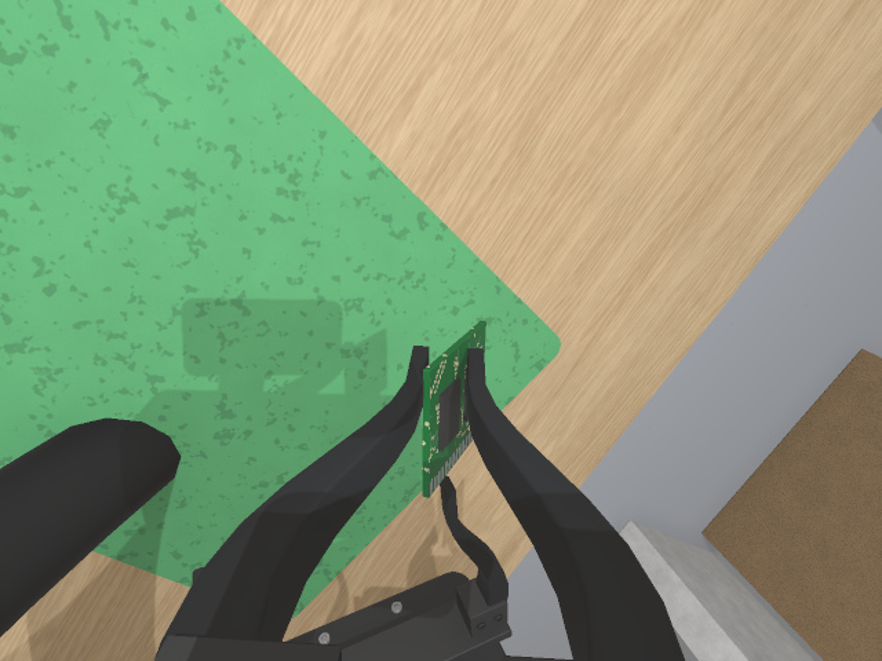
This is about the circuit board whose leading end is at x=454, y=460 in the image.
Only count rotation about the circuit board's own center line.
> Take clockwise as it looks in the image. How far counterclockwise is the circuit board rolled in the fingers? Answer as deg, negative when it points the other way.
-23

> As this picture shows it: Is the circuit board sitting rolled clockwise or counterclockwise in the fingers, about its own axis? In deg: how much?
23° clockwise

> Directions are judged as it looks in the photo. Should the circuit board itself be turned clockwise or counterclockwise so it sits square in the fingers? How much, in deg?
23° counterclockwise
